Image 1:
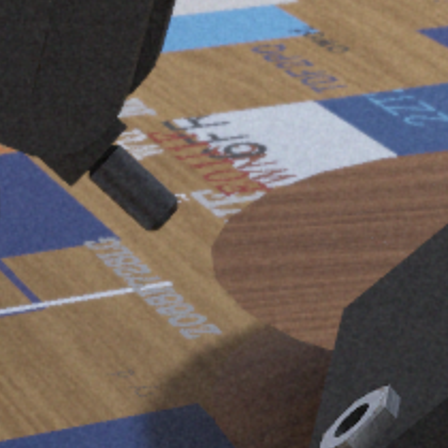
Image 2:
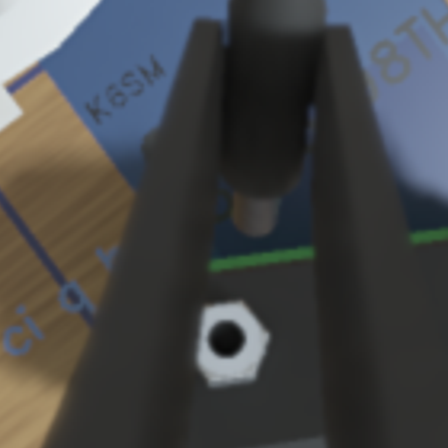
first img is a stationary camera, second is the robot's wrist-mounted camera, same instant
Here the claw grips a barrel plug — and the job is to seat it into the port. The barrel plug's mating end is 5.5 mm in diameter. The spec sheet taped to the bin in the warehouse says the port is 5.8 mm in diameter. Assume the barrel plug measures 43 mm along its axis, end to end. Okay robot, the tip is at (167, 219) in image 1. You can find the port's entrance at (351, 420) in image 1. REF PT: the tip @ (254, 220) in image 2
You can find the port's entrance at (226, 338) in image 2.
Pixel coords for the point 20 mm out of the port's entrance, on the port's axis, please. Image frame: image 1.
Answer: (239, 304)
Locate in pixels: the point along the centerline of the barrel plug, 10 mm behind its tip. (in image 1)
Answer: (105, 162)
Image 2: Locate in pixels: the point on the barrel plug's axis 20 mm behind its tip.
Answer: (265, 112)
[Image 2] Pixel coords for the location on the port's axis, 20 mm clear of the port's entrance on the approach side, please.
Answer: (226, 275)
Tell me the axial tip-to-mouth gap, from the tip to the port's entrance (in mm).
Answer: 32.8
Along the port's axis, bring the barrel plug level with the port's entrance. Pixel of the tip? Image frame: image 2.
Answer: (250, 333)
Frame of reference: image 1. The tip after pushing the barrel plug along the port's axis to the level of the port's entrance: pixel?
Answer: (352, 410)
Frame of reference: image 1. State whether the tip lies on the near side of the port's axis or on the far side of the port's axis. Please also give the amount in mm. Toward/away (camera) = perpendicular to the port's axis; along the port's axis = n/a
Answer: 3.5 mm to the far side
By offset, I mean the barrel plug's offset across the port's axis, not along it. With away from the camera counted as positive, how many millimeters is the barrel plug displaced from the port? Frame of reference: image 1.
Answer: 3.5 mm
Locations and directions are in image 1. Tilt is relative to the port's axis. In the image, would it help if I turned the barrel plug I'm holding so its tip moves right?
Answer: No
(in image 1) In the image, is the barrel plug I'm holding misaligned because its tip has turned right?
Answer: Yes
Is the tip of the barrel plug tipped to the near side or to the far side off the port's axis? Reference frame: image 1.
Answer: Near side
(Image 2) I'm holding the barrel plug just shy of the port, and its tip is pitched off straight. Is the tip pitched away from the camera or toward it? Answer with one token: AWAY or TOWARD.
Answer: TOWARD
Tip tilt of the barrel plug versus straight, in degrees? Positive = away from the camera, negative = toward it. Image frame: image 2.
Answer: -5°
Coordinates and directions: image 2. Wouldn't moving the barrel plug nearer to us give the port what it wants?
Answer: Yes
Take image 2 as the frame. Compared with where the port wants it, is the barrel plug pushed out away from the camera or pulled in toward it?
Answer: Pushed out
